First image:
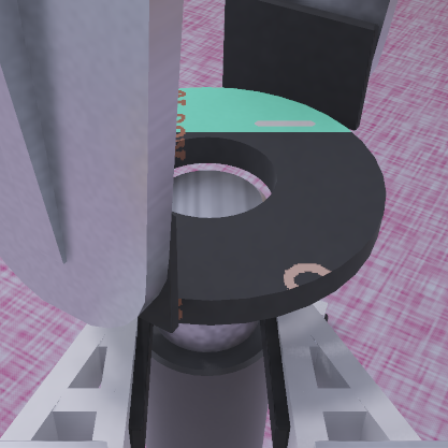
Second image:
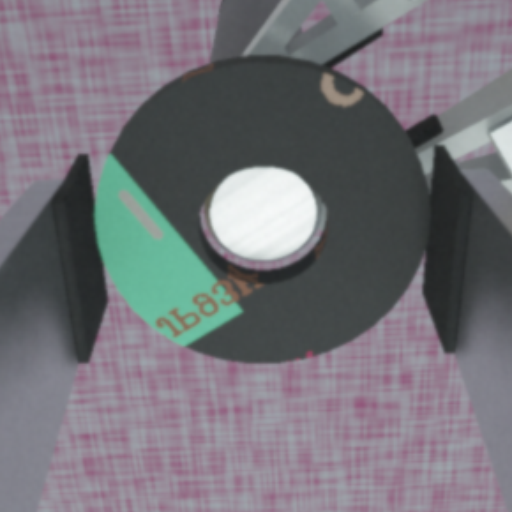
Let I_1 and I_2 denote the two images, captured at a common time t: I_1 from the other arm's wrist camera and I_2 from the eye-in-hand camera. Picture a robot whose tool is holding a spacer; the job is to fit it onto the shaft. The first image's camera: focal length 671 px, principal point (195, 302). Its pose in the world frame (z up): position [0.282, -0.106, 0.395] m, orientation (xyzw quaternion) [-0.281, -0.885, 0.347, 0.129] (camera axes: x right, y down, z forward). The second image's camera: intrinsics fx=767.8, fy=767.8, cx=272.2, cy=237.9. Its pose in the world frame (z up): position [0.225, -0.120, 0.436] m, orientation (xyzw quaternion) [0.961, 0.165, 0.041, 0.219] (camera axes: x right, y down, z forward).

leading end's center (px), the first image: (208, 201)
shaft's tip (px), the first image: (208, 202)
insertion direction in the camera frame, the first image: [0.00, 0.69, 0.72]
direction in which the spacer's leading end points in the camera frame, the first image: [0.00, 0.69, 0.72]
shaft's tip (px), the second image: (263, 214)
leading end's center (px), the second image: (263, 214)
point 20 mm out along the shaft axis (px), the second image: (265, 292)
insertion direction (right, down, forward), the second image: [-0.02, -0.46, 0.89]
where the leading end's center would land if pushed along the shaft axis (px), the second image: (263, 214)
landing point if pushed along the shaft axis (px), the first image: (208, 202)
